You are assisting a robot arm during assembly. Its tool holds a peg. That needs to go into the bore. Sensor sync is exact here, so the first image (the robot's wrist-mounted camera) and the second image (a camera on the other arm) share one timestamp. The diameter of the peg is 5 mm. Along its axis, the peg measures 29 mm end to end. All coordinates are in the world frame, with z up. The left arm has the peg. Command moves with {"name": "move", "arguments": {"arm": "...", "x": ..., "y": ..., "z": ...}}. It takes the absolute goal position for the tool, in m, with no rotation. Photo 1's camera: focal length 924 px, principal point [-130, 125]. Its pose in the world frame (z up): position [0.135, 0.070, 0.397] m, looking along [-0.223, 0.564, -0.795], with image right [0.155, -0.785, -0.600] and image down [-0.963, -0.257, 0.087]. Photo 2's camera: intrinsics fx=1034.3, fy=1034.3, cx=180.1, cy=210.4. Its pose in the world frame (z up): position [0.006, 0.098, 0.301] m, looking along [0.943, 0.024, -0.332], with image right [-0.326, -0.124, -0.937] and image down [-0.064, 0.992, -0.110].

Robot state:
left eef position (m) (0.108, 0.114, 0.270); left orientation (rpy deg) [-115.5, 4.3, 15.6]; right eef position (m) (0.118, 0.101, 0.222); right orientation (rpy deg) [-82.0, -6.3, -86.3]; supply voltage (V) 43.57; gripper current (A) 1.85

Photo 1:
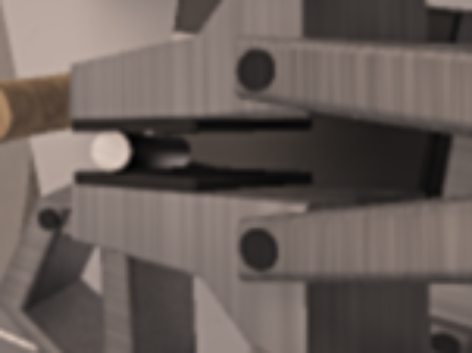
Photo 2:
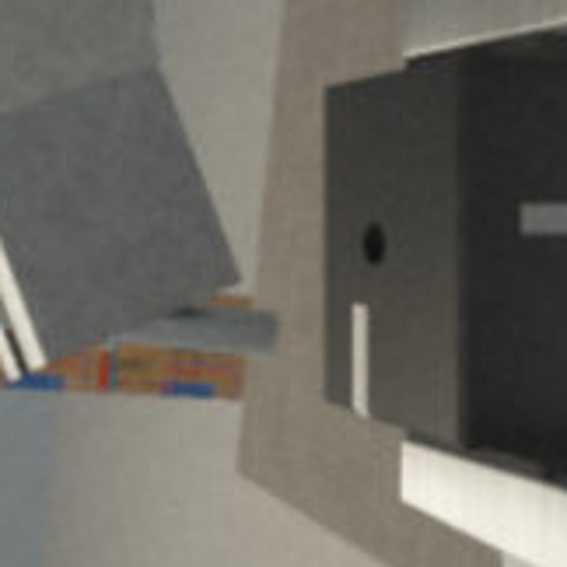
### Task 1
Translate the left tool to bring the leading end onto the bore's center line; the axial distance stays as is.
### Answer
{"name": "move", "arguments": {"arm": "left", "x": 0.120, "y": 0.106, "z": 0.271}}

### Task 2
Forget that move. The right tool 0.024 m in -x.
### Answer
{"name": "move", "arguments": {"arm": "right", "x": 0.094, "y": 0.101, "z": 0.222}}
